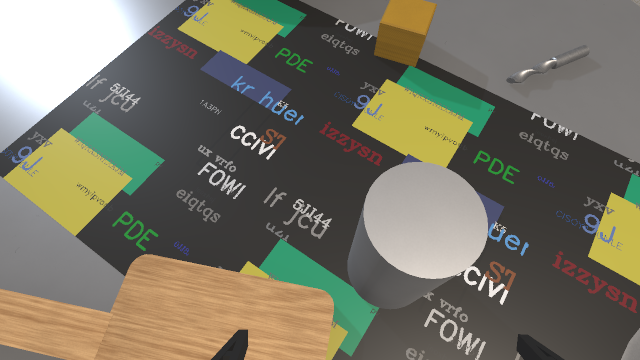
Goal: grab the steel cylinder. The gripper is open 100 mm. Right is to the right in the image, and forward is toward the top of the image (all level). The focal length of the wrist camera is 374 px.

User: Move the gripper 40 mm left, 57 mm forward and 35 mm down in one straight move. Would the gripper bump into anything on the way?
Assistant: Yes

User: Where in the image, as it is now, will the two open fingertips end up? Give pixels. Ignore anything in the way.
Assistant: (191, 223) and (382, 226)
